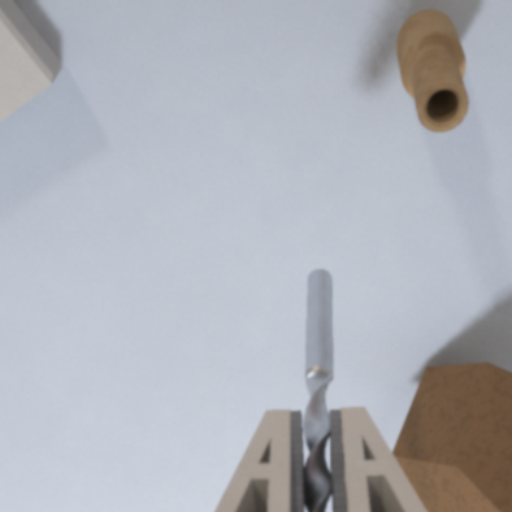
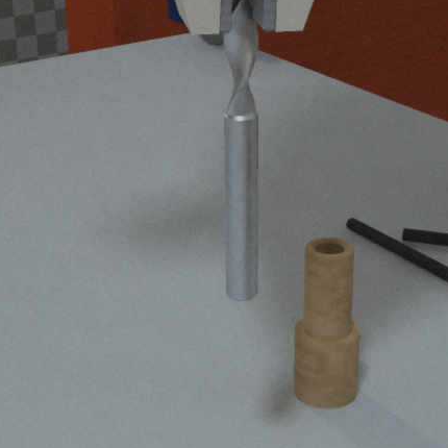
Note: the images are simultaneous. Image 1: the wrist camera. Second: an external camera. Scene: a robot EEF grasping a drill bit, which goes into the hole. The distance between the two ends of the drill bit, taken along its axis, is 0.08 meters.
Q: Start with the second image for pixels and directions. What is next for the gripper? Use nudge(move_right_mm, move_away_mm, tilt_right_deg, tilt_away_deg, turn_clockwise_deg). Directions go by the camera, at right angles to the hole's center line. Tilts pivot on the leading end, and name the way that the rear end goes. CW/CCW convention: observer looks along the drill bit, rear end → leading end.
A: nudge(17.5, 40.3, 0, 0, 0)
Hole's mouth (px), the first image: x=443, y=107
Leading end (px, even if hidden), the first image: x=319, y=278
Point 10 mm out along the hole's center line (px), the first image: x=448, y=128
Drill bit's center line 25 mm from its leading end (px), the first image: x=319, y=344
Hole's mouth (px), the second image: x=329, y=246
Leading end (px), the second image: x=241, y=295
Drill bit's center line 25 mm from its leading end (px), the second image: x=241, y=170
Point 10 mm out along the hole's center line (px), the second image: x=330, y=204
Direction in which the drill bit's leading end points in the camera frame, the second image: [0.04, 0.91, 0.42]
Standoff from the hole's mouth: 8.5 mm
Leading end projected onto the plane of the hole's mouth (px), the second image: x=242, y=335
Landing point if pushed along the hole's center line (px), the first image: x=320, y=258
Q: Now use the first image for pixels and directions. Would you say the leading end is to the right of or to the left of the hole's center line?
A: Left
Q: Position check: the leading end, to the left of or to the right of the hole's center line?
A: Left
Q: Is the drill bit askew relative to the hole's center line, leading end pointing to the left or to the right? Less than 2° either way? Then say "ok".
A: ok
